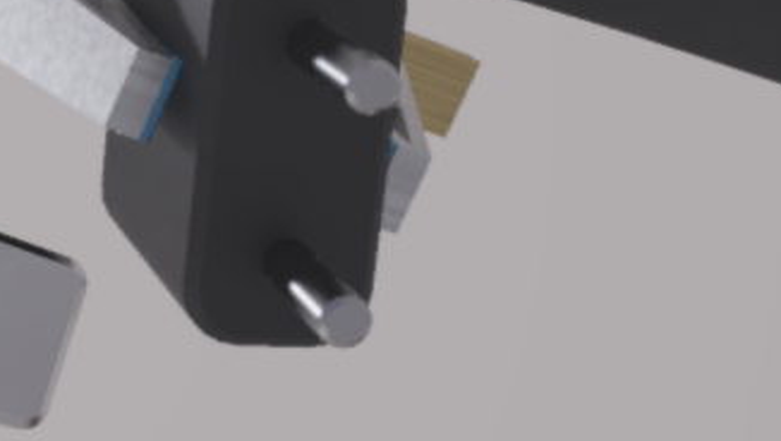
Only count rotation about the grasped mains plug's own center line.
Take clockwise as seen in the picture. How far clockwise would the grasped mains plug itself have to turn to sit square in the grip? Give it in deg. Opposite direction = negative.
18
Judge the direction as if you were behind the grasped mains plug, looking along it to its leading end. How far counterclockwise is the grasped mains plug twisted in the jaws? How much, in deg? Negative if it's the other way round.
-18
